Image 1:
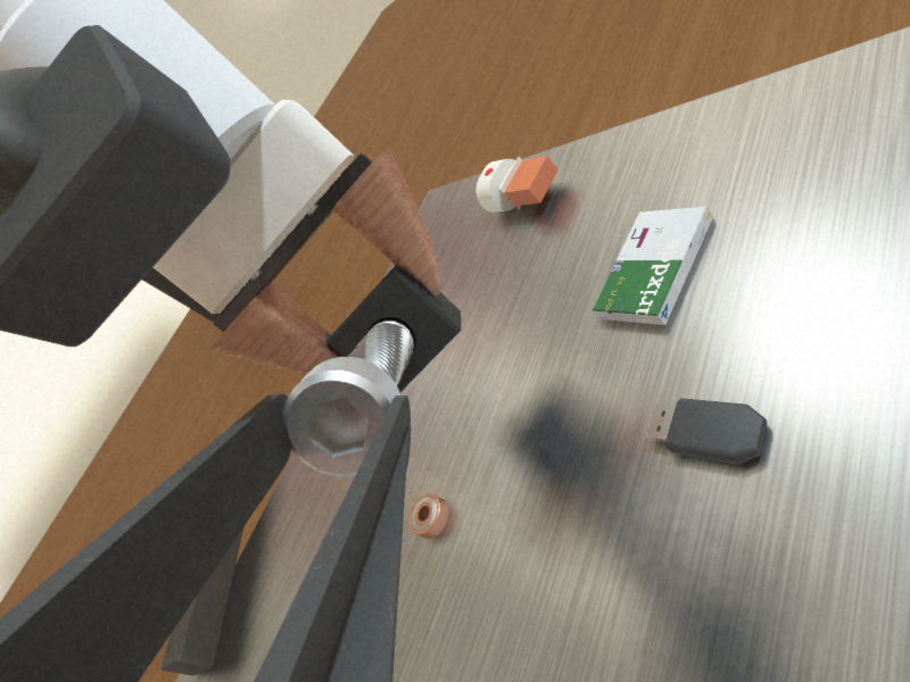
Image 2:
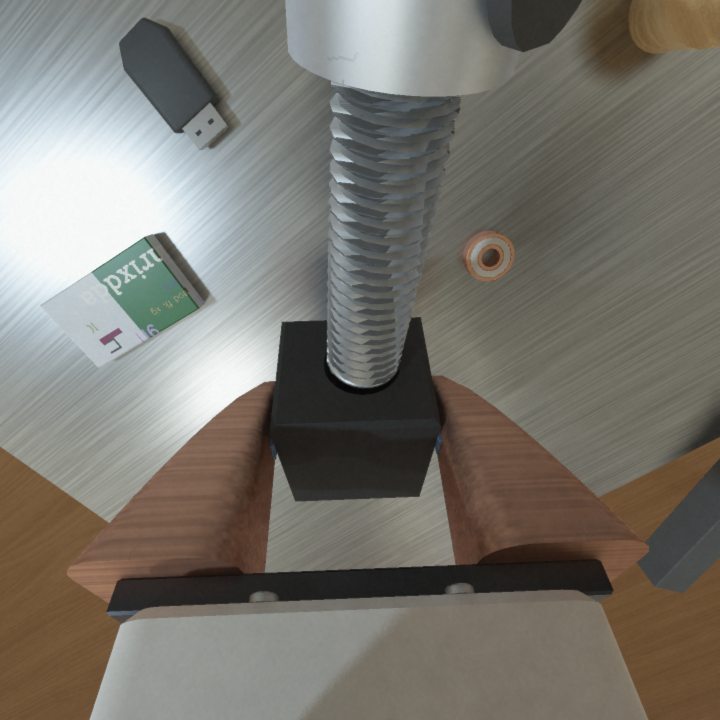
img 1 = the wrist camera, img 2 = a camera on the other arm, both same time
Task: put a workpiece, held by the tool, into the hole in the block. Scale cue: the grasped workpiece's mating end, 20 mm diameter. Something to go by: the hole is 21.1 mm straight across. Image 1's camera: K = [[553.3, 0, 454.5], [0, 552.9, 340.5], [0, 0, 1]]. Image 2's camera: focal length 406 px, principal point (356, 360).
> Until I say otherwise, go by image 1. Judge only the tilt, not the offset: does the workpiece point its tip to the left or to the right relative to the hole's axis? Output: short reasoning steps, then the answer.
Tip at (390, 343)
50 mm back along its center line: (363, 385)
If it were straight, that would be at (371, 378)
The difference has a component of 8.2 px to the left
At about 3.11 px/mm, that's 8.2 / 3.11 = 2.6 mm
Its back end leans asin(2.6 / 50) = 3° that way, so its tip points to the right
So: Right
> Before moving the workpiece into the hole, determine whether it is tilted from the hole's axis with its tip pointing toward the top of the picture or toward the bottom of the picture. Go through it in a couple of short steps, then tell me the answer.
Tip at (390, 343)
50 mm back along its center line: (363, 385)
If it were straight, that would be at (371, 378)
The difference has a component of 7.7 px toward the bottom of the picture
At about 2.99 px/mm, that's 7.7 / 2.99 = 2.6 mm
Its back end leans asin(2.6 / 50) = 3° that way, so its tip points toward the top of the picture
So: Up
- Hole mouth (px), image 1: (390, 342)
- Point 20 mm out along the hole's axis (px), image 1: (384, 353)
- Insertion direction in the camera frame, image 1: [0.00, -0.22, 0.98]
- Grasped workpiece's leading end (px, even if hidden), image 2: (363, 359)
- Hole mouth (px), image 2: (362, 362)
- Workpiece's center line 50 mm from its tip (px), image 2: (385, 182)
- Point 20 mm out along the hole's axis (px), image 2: (362, 309)
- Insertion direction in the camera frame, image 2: [0.01, 0.62, 0.79]
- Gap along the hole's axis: 0.8 mm
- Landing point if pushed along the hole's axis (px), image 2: (363, 361)
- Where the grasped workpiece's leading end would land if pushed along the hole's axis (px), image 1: (390, 343)
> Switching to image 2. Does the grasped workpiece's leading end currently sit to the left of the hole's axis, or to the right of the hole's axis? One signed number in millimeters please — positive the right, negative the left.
0.3
